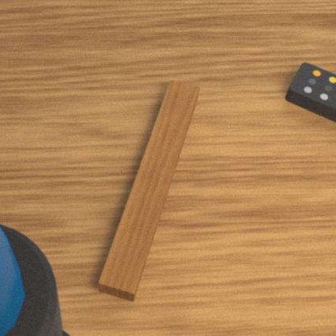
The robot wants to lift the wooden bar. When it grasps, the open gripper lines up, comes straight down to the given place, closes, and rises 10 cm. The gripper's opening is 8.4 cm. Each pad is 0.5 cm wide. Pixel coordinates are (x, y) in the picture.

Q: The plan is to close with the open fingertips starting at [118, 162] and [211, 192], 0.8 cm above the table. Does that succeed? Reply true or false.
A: true
